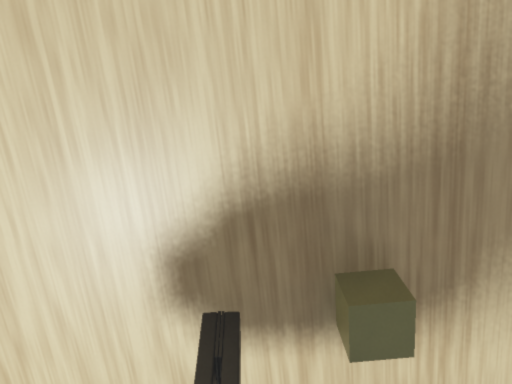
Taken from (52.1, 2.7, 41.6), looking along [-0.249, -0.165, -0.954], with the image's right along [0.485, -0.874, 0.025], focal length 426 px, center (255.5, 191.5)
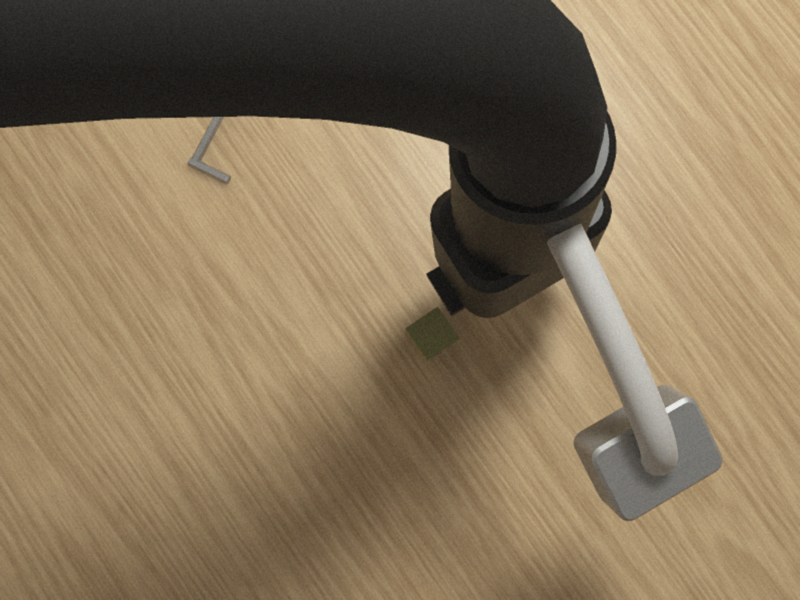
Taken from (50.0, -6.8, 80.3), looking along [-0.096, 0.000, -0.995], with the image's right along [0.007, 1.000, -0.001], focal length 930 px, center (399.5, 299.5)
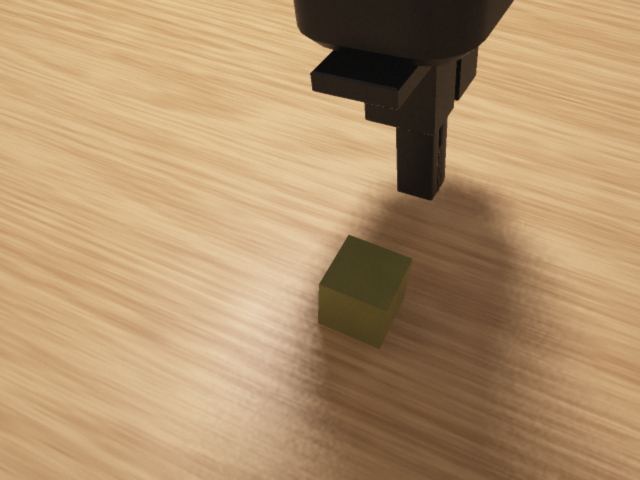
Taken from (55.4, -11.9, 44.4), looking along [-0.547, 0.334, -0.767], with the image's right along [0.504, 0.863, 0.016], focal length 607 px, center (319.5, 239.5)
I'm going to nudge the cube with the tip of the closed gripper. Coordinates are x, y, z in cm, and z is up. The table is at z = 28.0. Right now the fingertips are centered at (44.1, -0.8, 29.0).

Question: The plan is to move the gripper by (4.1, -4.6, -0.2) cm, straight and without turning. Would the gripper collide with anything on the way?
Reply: Yes

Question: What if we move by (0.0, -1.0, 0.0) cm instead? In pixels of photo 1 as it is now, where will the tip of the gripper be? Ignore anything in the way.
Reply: (248, 337)

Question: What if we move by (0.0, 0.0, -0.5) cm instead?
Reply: (222, 317)

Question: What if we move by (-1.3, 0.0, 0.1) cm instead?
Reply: (204, 355)

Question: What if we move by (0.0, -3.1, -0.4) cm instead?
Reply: (298, 354)
